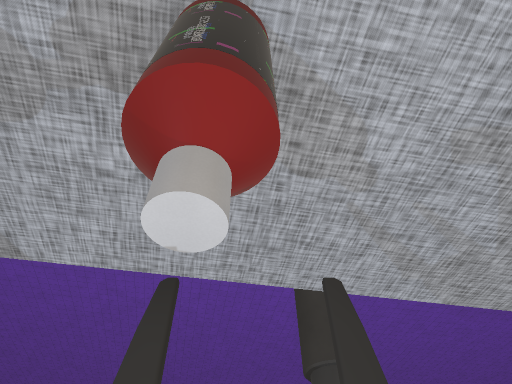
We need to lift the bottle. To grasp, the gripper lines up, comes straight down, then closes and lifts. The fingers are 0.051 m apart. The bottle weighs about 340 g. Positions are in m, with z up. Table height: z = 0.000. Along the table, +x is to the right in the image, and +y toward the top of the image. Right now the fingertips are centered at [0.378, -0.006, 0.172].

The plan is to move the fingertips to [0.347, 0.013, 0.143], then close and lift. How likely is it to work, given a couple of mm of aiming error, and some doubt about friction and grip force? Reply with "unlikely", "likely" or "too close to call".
too close to call
